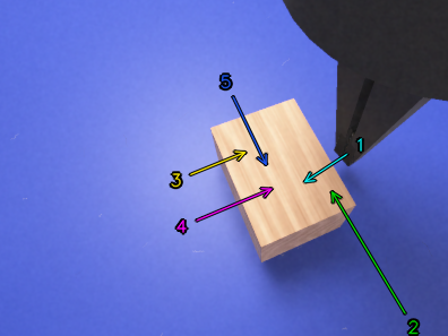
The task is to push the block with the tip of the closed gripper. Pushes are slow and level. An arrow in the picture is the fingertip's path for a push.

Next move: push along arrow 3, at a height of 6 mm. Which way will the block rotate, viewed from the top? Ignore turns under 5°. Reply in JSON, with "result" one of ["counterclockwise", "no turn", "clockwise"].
{"result": "clockwise"}
